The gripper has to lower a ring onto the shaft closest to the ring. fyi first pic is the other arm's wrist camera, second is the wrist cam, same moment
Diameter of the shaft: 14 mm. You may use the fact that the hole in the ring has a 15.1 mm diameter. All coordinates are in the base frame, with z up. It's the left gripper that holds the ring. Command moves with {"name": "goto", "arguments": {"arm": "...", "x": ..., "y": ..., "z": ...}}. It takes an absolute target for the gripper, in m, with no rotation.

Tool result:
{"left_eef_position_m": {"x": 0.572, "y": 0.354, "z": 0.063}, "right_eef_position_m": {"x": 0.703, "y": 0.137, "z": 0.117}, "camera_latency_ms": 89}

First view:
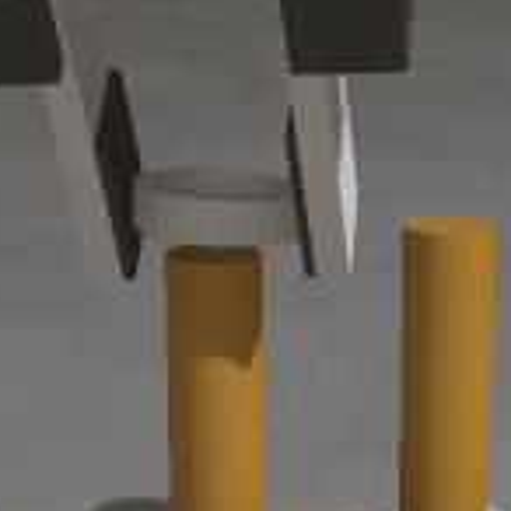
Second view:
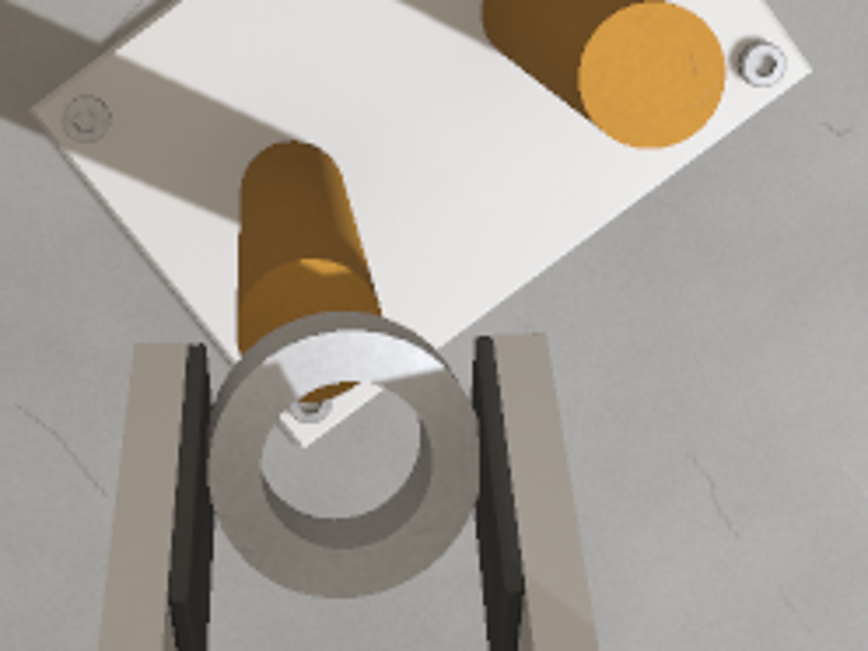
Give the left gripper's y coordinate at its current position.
0.354
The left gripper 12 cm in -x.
{"name": "goto", "arguments": {"arm": "left", "x": 0.452, "y": 0.354, "z": 0.063}}
